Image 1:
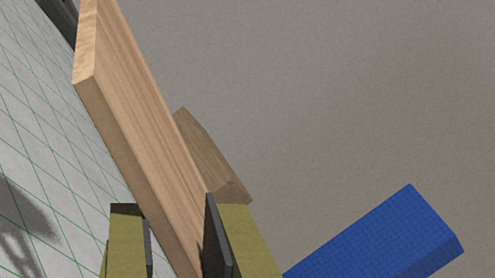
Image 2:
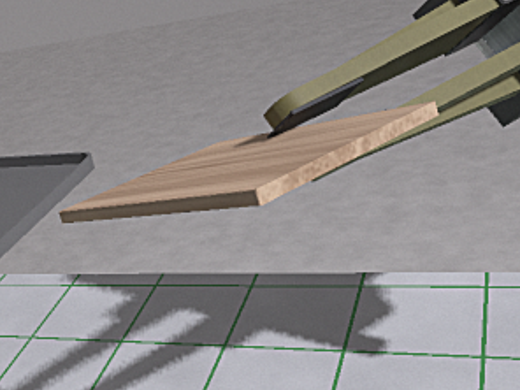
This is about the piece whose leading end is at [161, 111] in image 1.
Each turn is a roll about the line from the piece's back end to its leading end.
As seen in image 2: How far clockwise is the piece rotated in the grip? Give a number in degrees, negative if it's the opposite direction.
+26
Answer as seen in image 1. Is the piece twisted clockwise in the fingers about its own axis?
No
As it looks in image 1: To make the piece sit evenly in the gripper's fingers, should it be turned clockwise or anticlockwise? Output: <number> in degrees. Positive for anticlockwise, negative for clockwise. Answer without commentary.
-26
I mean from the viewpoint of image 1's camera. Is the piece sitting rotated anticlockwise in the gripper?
Yes
